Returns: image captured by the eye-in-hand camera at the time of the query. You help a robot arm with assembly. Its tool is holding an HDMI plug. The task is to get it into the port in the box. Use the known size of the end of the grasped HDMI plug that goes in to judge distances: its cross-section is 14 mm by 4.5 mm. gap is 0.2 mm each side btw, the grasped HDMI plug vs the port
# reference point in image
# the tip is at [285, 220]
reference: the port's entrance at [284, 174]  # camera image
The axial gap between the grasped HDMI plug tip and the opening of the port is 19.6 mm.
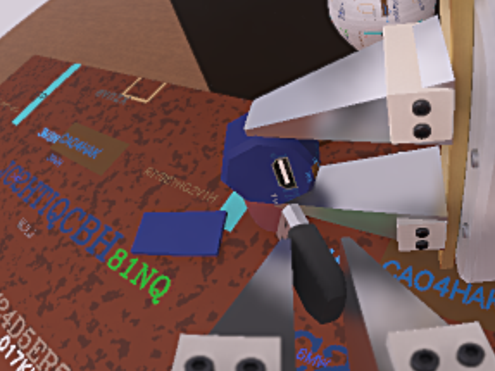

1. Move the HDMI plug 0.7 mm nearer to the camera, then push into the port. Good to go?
No. That move goes the wrong way. Swing the HDMI plug's tail end 20 deg to the left and 6 deg further from the camera, pivoting on its tip. Roll it 25 deg anticlockwise, as seen from its tail end. Shift the HDMI plug 0.7 mm further from the camera. Then guide it straight in.
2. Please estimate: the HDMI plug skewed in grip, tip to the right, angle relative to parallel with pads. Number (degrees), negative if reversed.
-20
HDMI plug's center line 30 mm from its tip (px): [328, 300]
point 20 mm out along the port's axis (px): [284, 223]
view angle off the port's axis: 48 deg
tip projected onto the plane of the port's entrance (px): [285, 172]
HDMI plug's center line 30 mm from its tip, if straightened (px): [287, 313]
